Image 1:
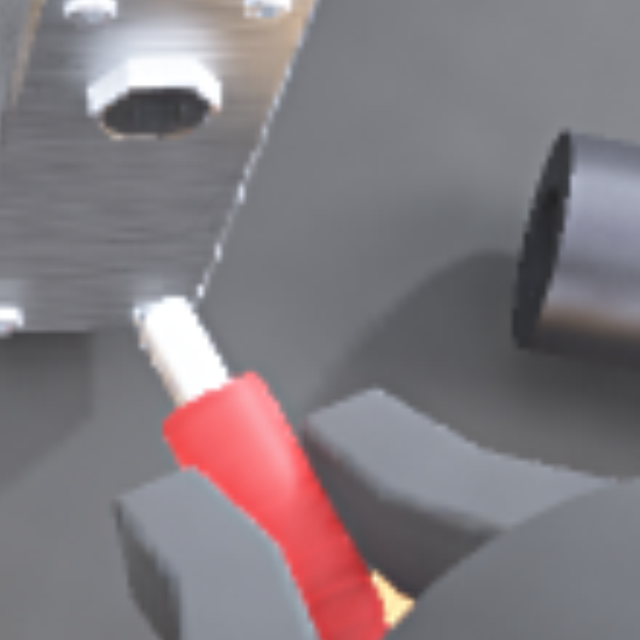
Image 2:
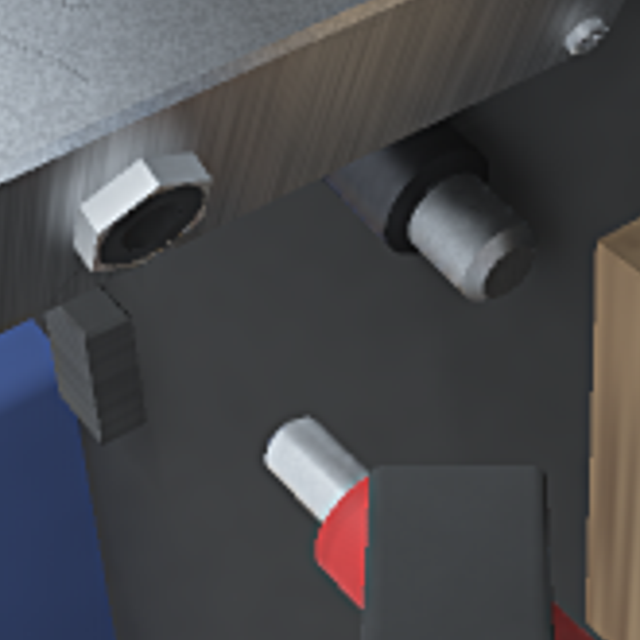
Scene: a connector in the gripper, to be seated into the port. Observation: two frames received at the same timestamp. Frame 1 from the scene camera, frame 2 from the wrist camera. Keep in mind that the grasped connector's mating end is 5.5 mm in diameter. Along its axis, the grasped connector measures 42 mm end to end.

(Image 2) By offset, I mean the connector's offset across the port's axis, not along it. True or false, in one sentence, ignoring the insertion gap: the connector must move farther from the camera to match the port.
False, it must not move farther from the camera.
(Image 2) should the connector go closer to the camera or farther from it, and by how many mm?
closer to the camera, 2.0 mm
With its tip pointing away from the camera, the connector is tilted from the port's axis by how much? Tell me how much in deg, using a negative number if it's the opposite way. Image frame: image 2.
20
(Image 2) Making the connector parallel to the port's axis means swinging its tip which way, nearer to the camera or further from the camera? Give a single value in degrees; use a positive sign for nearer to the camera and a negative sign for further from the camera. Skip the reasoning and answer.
20
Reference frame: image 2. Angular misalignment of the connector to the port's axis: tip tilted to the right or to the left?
left
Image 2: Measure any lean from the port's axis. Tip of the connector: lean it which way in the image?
Right
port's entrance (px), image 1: (155, 112)
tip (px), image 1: (157, 310)
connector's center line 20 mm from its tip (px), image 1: (255, 485)
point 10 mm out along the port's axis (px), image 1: (166, 203)
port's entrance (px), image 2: (151, 226)
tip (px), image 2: (287, 439)
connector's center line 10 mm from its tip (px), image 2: (361, 513)
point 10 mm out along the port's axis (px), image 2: (214, 318)
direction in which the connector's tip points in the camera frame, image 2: [-0.63, -0.53, 0.57]
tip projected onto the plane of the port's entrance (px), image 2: (149, 238)
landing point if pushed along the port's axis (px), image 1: (134, 113)
